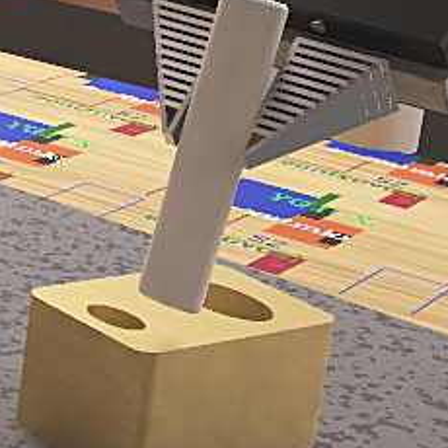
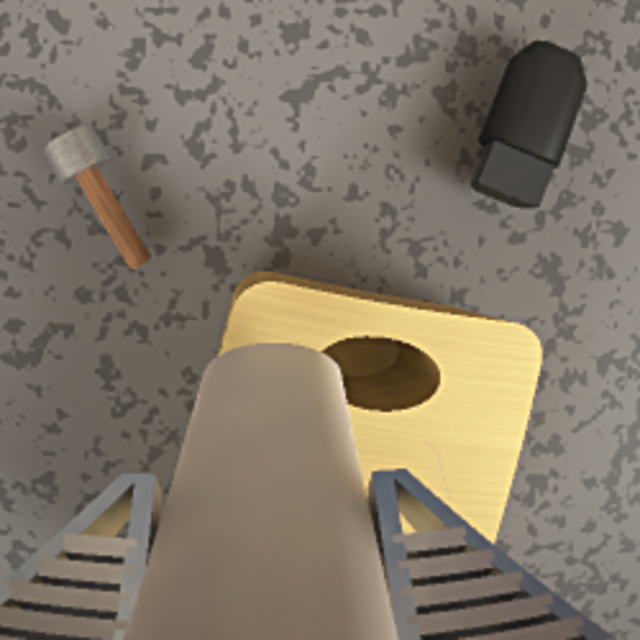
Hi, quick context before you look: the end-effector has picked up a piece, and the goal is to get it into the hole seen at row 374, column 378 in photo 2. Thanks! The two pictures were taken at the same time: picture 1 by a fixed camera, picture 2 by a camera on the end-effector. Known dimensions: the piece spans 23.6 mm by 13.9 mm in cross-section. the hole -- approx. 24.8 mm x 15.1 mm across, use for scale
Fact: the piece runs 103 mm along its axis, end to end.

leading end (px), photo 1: [167, 302]
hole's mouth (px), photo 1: [115, 317]
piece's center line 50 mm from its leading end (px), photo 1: [210, 155]
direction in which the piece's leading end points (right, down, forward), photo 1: [-0.26, 0.96, 0.10]
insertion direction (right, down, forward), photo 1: [-0.11, 0.97, 0.21]
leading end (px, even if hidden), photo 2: [272, 376]
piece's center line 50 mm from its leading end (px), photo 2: [266, 515]
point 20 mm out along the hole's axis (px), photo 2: [398, 393]
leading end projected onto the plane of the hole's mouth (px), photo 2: [269, 365]
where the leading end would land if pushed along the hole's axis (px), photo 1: [162, 338]

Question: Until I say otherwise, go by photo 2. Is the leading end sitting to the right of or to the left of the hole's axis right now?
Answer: left

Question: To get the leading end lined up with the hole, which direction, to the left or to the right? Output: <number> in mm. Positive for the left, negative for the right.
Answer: -20.5

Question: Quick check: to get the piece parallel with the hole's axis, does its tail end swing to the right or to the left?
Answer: right

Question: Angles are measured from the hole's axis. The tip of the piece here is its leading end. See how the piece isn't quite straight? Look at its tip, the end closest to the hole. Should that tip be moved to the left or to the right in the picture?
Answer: Left

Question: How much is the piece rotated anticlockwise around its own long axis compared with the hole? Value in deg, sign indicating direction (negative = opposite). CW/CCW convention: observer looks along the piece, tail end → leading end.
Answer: 15

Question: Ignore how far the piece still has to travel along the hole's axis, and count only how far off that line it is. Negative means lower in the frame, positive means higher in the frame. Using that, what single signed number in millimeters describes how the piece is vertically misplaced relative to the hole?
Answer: +2.6 mm

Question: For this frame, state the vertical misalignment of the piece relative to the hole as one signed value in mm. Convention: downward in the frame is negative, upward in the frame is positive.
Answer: +2.6 mm

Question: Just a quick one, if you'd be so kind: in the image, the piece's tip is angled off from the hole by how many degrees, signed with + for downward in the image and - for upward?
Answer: -10°

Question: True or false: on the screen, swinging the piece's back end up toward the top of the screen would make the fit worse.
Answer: False

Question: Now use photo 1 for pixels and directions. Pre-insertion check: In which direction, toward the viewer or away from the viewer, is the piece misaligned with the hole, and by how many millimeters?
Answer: Toward the viewer, 12.9 mm

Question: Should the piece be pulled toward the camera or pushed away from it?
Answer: pushed
